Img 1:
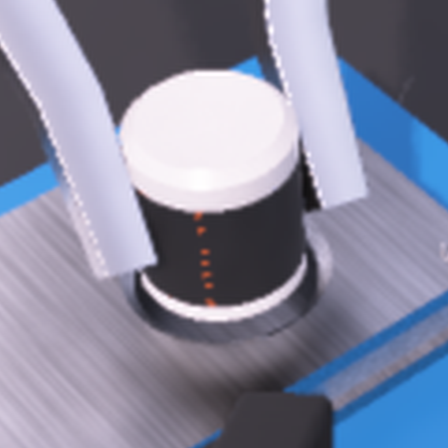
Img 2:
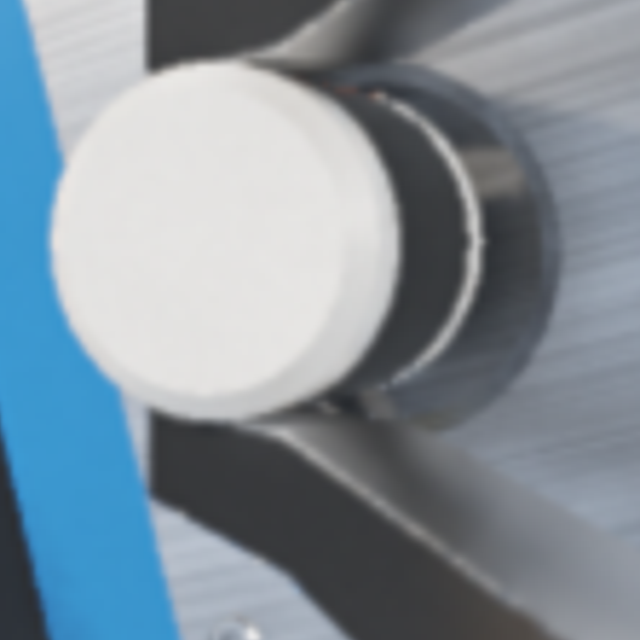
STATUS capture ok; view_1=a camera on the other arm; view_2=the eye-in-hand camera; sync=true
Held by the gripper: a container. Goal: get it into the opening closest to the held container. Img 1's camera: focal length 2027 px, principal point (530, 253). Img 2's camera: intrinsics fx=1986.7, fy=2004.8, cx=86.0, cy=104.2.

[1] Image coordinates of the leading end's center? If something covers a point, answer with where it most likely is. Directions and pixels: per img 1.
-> (224, 268)

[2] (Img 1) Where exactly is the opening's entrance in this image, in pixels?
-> (226, 267)

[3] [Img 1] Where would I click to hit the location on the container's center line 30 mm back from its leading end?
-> (209, 129)

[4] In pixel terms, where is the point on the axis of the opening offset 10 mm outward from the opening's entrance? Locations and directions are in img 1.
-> (221, 223)

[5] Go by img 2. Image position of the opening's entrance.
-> (370, 250)

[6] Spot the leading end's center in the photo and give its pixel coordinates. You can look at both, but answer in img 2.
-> (338, 240)

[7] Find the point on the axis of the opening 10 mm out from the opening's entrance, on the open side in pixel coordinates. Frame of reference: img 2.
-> (333, 251)

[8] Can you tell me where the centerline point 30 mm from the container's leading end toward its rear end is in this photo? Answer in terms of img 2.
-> (210, 240)

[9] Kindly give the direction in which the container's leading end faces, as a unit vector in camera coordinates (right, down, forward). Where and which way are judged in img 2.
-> [0.43, 0.06, 0.90]

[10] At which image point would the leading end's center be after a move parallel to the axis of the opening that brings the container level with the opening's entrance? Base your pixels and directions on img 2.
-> (346, 240)

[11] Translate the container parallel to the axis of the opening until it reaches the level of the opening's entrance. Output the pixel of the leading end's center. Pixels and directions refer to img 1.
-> (225, 277)

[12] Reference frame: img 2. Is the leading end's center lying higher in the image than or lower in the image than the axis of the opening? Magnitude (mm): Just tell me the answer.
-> higher, 0.9 mm

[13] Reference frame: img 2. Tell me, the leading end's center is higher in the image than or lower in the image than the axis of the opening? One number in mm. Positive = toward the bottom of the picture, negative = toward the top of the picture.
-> -0.9
